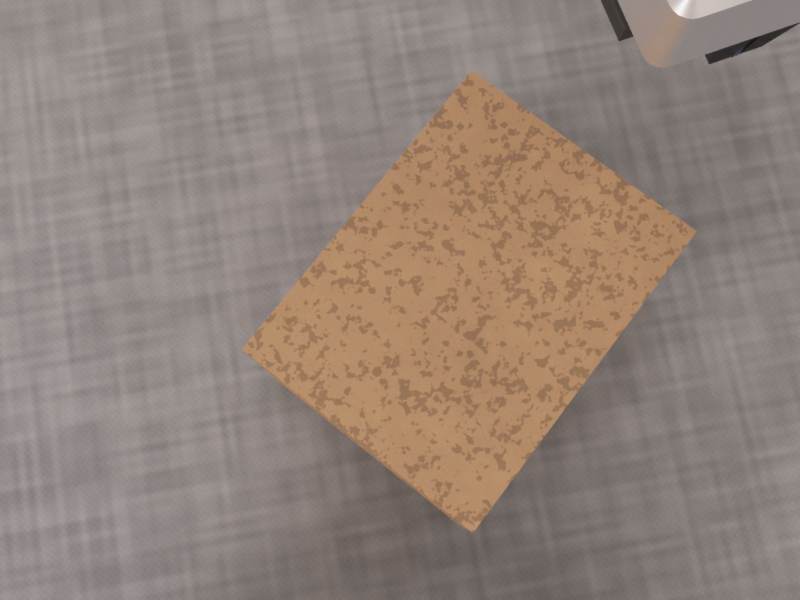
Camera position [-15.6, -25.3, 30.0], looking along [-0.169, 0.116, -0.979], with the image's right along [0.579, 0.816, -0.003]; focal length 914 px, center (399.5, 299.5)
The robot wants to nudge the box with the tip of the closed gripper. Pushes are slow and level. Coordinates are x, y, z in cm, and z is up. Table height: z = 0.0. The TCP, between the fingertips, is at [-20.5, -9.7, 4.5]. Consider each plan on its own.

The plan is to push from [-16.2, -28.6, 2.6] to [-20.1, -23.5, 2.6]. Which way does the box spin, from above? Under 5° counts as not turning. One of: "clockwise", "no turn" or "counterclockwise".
clockwise

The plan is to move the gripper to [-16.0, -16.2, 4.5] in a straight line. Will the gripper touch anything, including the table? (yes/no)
yes

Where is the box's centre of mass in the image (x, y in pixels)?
[464, 313]

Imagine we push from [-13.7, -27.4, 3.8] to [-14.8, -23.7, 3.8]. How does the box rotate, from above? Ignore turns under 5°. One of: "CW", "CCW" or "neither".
CCW

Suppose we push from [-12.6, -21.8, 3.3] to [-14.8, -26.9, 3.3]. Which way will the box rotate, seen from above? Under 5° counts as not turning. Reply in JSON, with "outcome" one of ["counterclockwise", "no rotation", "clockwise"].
{"outcome": "clockwise"}

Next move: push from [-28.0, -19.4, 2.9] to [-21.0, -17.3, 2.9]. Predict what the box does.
It slides, and turns clockwise by about 25° (seen from above).
